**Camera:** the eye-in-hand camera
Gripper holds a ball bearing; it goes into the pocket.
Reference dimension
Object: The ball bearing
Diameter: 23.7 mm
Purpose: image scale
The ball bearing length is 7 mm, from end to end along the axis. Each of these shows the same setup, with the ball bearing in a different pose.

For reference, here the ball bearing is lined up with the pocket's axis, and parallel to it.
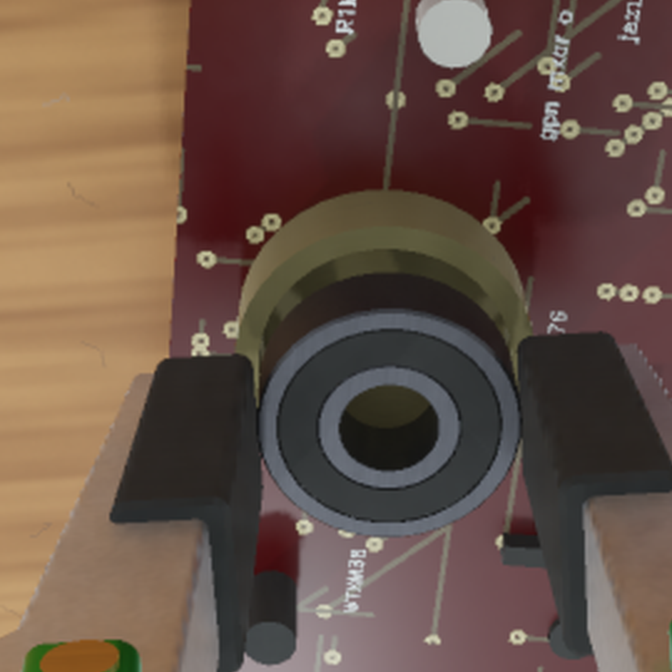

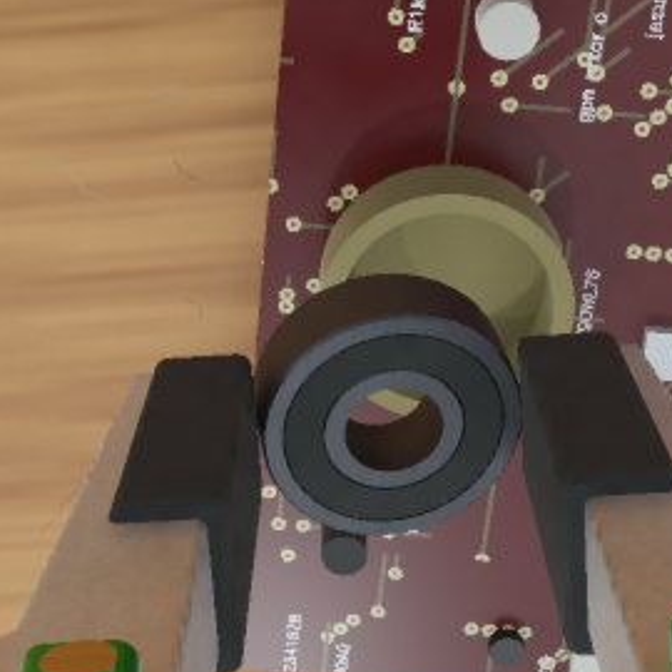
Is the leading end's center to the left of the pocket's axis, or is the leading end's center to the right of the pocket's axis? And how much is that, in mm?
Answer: 7.6 mm left

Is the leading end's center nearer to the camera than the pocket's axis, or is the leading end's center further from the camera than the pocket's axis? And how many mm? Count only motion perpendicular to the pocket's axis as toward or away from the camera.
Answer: 10.2 mm nearer
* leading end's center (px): [379, 384]
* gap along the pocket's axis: 32.6 mm
